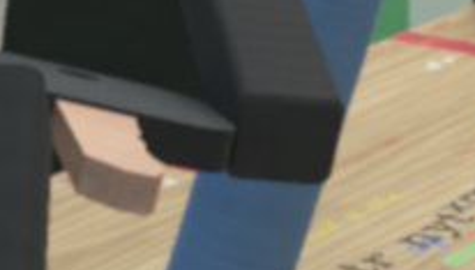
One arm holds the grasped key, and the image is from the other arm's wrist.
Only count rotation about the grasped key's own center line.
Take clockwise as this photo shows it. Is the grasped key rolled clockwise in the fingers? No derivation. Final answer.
Yes
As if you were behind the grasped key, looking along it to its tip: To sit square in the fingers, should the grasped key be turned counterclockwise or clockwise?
Clockwise
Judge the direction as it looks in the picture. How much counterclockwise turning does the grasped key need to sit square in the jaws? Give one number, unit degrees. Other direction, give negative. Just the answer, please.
8.0
